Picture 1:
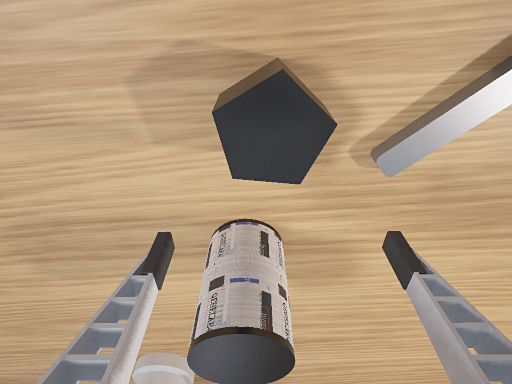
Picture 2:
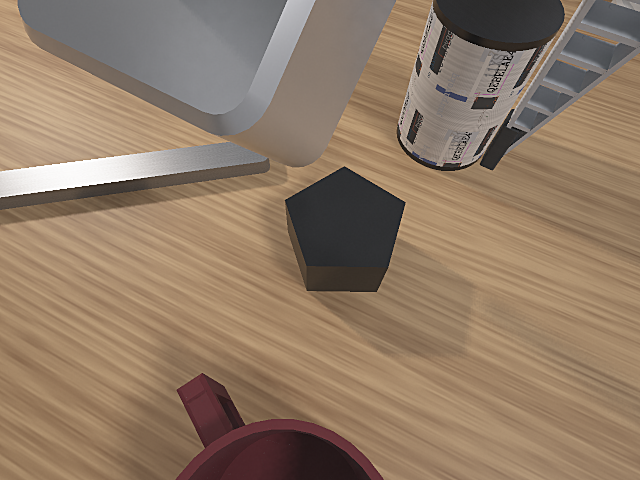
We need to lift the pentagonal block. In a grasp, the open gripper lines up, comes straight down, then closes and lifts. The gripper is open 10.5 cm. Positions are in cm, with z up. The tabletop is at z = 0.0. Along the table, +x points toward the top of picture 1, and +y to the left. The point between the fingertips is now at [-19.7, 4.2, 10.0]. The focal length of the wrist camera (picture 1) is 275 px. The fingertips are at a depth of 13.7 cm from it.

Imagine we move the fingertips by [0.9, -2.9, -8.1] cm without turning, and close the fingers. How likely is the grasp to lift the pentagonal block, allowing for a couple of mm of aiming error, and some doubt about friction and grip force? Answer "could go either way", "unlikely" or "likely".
unlikely

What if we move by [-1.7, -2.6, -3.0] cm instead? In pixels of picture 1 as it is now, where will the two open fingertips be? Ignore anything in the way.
[231, 225] and [399, 224]

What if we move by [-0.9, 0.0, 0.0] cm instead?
[176, 252] and [379, 251]

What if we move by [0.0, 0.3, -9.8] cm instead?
[201, 153] and [333, 152]

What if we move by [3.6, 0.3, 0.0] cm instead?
[152, 178] and [399, 176]

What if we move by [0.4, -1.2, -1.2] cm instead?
[200, 218] and [399, 218]

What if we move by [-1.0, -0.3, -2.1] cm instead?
[189, 226] and [370, 226]

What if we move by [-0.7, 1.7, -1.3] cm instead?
[150, 232] and [341, 232]

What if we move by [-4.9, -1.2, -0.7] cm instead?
[208, 290] and [378, 289]
